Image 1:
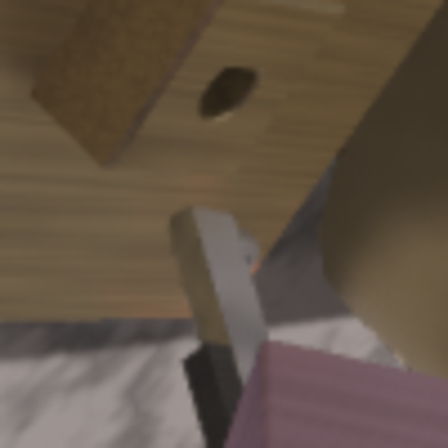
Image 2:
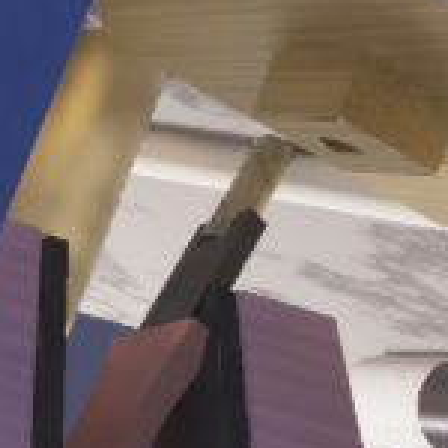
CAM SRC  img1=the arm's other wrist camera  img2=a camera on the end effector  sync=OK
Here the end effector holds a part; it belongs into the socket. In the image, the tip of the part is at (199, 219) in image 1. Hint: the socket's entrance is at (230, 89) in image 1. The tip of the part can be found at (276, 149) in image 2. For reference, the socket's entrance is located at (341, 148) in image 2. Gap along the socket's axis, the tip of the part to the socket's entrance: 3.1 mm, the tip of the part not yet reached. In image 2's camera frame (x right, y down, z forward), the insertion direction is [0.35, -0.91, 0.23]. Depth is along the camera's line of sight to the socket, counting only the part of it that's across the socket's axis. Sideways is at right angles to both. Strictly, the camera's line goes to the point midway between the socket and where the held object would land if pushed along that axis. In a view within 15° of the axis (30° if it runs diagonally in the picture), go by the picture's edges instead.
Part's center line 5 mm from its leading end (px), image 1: (221, 295)
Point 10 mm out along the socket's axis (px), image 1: (347, 201)
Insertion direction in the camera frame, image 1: [-0.65, -0.64, 0.42]
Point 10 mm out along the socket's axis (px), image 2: (304, 251)
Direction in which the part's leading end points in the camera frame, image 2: [0.46, -0.67, 0.59]
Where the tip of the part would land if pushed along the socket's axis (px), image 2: (288, 117)
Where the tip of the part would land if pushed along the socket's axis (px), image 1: (164, 184)

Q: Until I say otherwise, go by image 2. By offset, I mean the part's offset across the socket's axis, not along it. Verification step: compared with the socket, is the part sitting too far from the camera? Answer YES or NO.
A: NO

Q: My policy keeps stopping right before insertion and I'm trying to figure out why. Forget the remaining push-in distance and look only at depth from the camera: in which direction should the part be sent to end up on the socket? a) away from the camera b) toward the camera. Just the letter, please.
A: a

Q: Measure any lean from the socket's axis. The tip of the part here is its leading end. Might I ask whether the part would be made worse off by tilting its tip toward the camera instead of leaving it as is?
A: No

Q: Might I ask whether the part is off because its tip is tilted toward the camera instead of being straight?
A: No

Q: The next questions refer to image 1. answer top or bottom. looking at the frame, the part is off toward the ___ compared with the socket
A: bottom

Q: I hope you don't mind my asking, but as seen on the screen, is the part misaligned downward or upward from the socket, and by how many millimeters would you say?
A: Downward, 6.4 mm

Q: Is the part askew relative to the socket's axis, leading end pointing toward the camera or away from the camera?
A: Away

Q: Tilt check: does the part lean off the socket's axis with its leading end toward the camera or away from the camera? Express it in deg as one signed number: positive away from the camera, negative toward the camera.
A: 6.4
